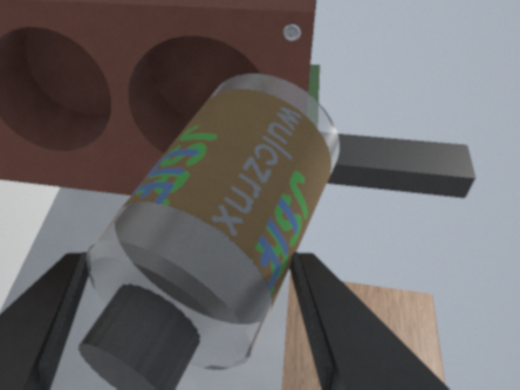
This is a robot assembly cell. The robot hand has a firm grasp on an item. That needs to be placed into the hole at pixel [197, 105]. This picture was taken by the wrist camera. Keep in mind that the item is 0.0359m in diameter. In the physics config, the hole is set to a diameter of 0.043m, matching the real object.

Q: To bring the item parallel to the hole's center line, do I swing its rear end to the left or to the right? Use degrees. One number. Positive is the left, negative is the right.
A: -13.1

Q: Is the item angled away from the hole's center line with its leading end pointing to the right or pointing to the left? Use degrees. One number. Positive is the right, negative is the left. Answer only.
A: 13.1

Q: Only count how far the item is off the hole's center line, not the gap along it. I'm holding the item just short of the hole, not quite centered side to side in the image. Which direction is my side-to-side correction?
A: Leftward.
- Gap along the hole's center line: 12 mm
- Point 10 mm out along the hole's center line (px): [189, 121]
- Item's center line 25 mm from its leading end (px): [232, 194]

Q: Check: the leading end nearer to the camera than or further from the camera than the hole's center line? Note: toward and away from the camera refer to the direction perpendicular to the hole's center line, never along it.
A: Nearer

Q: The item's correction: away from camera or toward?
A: Away from the camera.

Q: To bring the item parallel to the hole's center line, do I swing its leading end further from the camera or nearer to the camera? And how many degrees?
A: Further, 16.4°

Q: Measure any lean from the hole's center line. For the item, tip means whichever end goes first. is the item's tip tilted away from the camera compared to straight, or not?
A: no
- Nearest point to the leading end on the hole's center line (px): [187, 125]
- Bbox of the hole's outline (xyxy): [128, 35, 270, 165]
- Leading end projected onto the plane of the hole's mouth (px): [276, 105]
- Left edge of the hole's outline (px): [129, 83]
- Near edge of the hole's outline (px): [215, 39]
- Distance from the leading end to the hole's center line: 23 mm
